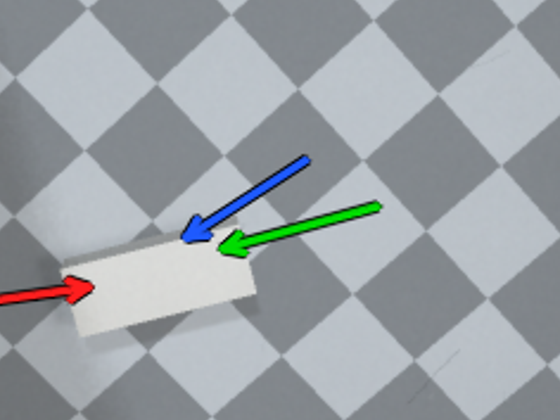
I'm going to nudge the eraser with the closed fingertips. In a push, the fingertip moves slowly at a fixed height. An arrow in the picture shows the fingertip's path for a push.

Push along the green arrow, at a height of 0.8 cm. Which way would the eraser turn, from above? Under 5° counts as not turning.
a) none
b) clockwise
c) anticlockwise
a
